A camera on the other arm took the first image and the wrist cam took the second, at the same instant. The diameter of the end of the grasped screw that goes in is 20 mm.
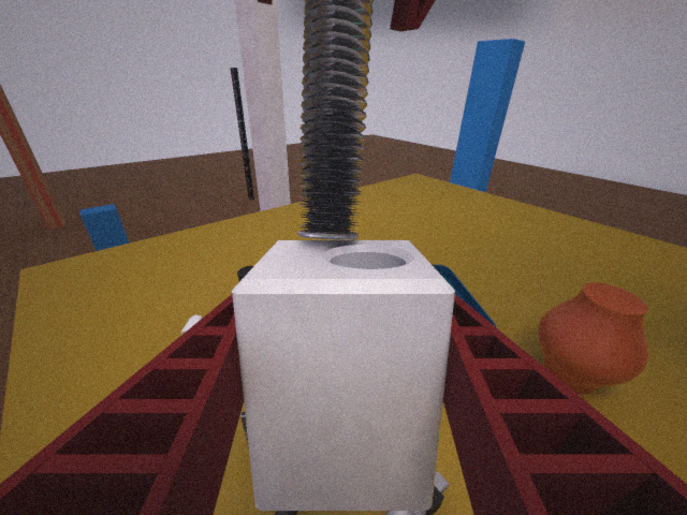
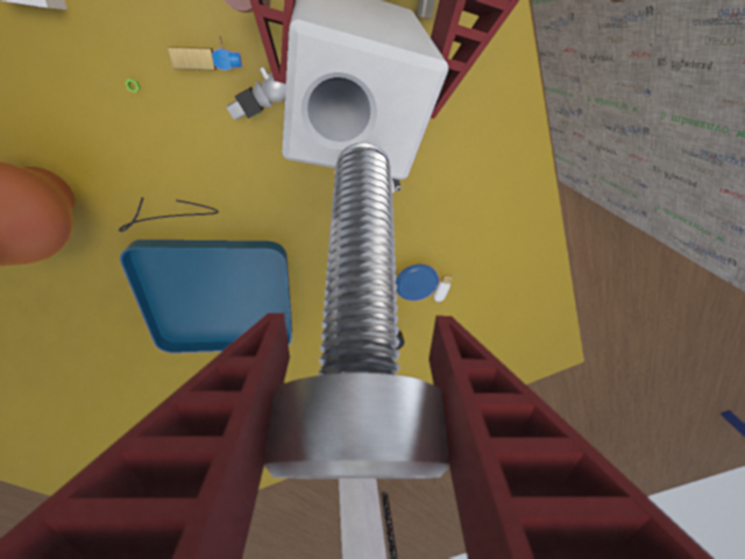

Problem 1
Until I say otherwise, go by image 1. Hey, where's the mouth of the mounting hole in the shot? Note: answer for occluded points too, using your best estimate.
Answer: (367, 255)
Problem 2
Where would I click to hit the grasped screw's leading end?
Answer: (328, 237)
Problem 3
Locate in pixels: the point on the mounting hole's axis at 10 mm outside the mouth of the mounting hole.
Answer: (368, 218)
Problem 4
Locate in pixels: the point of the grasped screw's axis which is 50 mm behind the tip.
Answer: (336, 68)
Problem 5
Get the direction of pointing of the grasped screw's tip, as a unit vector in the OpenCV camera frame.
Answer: [-0.05, 0.99, 0.12]
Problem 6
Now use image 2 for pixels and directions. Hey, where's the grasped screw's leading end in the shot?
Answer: (363, 165)
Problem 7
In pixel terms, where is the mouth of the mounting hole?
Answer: (339, 114)
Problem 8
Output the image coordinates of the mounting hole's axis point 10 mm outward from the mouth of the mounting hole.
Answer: (340, 129)
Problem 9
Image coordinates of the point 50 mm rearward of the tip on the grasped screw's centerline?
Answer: (361, 284)
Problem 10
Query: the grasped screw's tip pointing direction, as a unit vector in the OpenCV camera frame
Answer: [0.00, -0.85, 0.53]
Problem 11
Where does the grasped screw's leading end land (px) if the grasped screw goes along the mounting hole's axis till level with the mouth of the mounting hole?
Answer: (363, 162)
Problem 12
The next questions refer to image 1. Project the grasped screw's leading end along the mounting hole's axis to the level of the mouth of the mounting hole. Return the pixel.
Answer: (328, 242)
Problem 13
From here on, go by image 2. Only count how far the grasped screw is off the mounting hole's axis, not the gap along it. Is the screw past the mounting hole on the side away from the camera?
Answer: Yes
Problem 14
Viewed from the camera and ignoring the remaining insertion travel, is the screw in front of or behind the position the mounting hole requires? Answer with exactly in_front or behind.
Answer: behind
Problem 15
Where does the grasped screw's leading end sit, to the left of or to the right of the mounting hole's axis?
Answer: right
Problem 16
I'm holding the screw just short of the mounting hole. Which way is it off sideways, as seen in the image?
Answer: Right.
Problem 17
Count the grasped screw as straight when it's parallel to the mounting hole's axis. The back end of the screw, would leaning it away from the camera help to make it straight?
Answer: No
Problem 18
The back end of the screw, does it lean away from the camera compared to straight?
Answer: Yes
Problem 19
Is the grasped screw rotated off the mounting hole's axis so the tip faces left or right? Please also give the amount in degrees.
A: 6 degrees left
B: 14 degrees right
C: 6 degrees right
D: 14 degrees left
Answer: C
